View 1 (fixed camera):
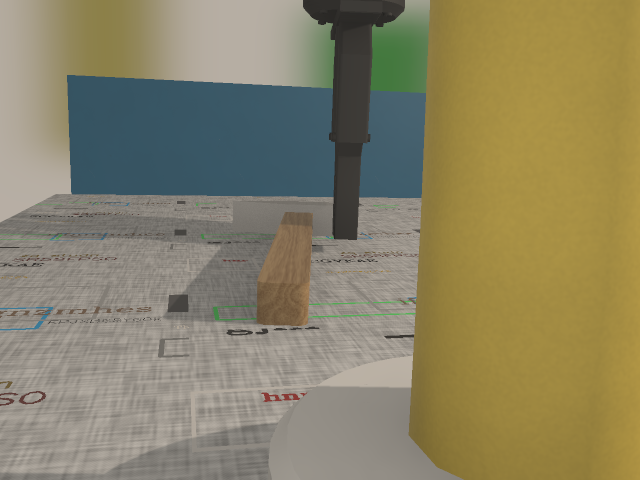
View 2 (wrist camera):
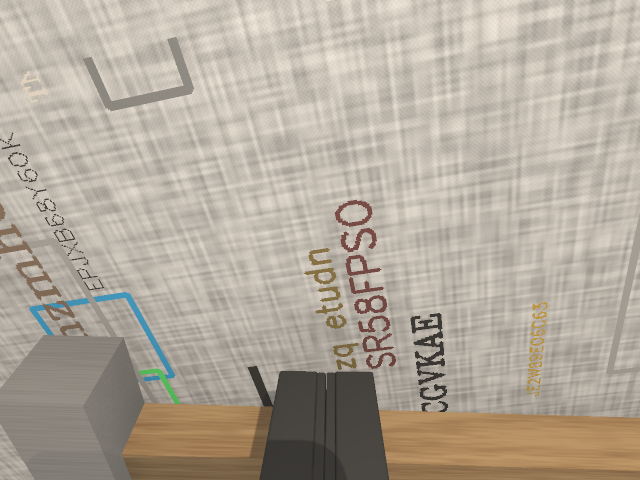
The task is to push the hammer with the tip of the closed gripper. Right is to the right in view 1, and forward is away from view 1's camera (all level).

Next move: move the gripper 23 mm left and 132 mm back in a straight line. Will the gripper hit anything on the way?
Yes
